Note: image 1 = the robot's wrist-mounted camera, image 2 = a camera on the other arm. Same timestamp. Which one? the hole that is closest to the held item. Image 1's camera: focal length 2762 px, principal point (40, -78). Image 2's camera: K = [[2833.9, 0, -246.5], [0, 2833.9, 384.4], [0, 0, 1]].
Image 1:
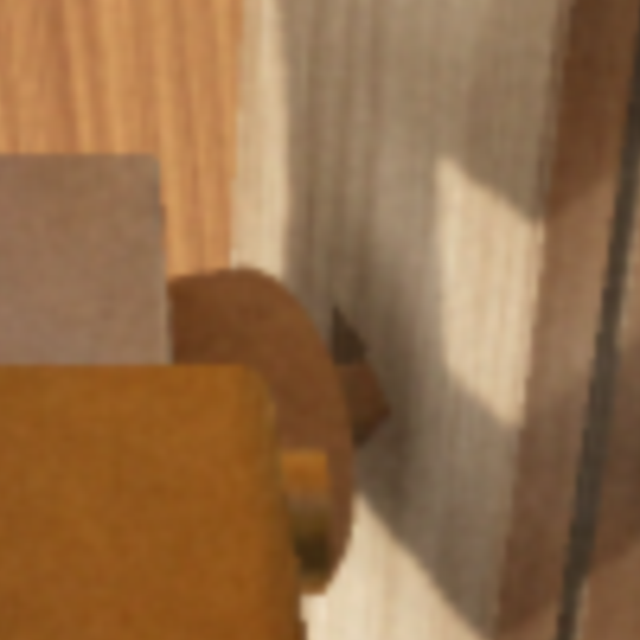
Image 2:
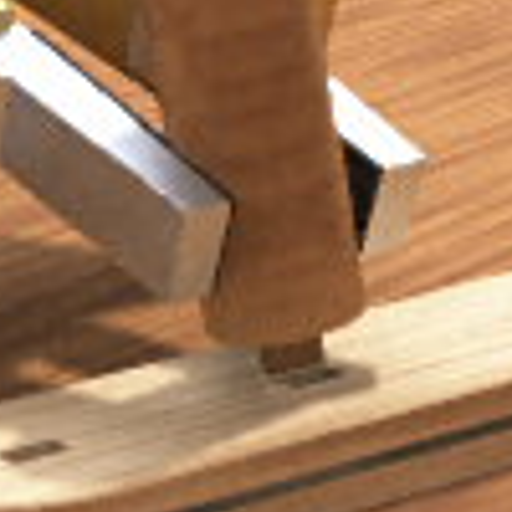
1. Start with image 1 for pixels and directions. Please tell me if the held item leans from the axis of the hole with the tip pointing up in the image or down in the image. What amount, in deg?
3° down
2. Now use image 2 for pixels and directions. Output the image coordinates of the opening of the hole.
(311, 377)
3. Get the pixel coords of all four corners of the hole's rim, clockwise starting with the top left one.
(272, 380), (325, 366), (349, 374), (296, 388)
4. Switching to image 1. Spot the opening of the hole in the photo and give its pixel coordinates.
(345, 376)
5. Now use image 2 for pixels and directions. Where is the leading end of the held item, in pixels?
(294, 366)
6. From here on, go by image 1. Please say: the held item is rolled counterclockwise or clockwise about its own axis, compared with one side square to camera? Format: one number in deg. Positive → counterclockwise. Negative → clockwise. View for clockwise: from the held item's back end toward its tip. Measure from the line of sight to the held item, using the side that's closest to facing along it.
20
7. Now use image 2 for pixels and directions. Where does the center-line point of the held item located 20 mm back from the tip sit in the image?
(260, 182)
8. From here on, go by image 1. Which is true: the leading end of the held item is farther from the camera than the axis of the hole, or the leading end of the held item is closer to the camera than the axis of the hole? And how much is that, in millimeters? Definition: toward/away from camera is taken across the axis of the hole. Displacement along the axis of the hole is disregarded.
1.9 mm closer
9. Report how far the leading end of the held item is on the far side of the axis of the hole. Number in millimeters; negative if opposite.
-1.9
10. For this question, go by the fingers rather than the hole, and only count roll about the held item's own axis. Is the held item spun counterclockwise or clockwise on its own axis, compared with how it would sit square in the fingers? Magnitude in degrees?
26° clockwise
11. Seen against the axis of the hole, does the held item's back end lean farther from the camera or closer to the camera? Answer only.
closer
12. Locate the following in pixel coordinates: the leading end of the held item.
(359, 412)
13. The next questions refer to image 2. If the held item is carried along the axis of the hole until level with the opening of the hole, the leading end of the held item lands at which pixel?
(294, 371)
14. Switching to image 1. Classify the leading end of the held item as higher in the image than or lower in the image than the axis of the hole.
lower
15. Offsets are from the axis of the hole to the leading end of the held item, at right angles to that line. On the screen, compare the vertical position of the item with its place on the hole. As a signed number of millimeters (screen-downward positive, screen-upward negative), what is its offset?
+1.9 mm
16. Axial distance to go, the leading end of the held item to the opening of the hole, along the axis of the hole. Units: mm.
0.6 mm
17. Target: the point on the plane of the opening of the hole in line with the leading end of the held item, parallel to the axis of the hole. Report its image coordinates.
(369, 409)
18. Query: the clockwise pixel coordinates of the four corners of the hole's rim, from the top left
(332, 301), (366, 346), (358, 450), (325, 403)
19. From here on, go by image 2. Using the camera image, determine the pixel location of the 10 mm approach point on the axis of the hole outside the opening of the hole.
(308, 283)
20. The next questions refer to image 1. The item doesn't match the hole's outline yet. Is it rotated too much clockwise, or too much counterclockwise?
It's rotated too much clockwise.
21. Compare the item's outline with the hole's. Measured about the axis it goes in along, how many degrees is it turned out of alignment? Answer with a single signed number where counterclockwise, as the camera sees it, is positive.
-26 degrees
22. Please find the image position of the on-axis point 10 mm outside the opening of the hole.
(167, 424)
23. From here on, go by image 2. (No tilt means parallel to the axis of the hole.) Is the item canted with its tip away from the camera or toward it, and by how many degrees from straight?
Tip away from the camera, 2°
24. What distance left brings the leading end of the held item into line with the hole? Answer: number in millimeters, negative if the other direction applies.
-1.6
